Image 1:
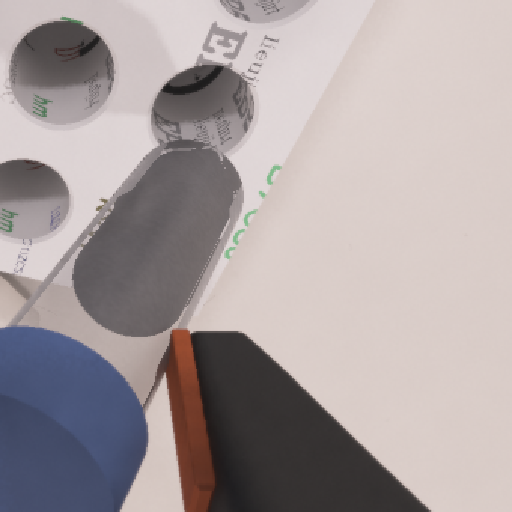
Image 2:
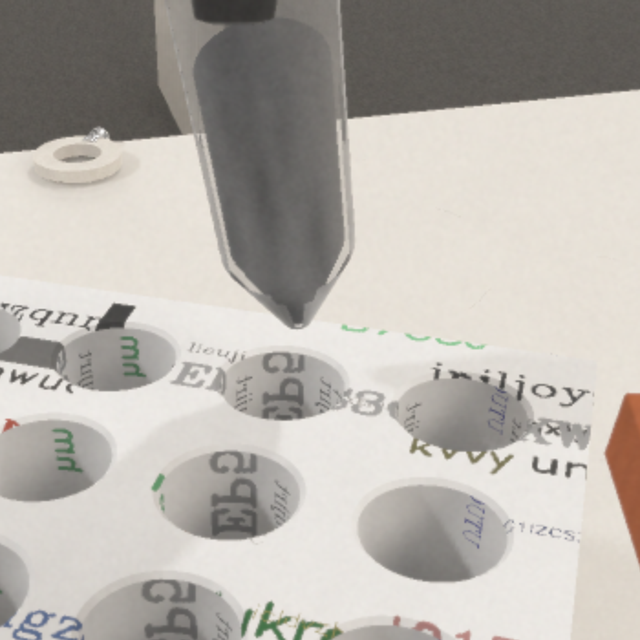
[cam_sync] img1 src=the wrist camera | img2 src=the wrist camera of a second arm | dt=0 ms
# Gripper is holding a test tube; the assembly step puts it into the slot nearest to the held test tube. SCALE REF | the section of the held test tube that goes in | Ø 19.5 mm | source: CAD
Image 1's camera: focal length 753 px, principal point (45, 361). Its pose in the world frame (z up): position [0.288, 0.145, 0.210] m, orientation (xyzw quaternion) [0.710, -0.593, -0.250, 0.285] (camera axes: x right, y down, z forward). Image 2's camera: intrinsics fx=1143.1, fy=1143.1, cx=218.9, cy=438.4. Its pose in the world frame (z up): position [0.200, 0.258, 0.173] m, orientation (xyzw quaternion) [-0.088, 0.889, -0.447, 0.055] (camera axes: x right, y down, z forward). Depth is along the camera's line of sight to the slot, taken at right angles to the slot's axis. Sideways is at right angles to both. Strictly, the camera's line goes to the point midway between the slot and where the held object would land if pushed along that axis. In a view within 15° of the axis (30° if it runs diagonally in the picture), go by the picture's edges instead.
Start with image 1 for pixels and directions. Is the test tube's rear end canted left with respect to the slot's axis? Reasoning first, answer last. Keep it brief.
Leading end at (209, 158)
50 mm back along its center line: (127, 288)
If it were straight, that would be at (258, 339)
The difference has a component of 110.4 px left
At about 7.27 px/mm, that's 110.4 / 7.27 = 15.2 mm
Its rear end leans asin(15.2 / 50) = 18° that way, so its leading end points right
=> Yes
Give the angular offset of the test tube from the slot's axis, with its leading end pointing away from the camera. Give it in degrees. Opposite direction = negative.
+15
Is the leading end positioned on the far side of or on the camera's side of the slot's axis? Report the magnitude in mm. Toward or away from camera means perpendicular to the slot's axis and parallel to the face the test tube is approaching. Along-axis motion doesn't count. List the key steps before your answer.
Image 1: leading end at (209, 158), slot at (202, 117)
Image 2: leading end at (297, 317), slot at (282, 381)
Let g be the gap along the axis, d the offset away from image 1's camera, and s the offset to the right in image 1
s ≈ -0.8 mm
In image 1 it looks 7.5 mm out along the axis: 0.47 g + 0.88 d = 7.5
In image 2 it looks 10.0 mm out along the axis: 0.83 g + 0.22 d + 0.51 s = 10.0
Solving: g = 12.0 mm, d = 2.1 mm
=> 2.1 mm to the far side
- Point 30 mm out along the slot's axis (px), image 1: (226, 200)
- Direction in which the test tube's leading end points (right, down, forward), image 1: [0.39, -0.56, 0.73]
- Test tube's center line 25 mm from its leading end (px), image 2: (281, 206)
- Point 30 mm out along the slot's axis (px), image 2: (285, 210)
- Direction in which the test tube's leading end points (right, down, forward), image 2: [0.14, 0.52, 0.84]
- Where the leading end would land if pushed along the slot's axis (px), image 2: (295, 380)
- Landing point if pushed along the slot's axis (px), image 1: (201, 127)
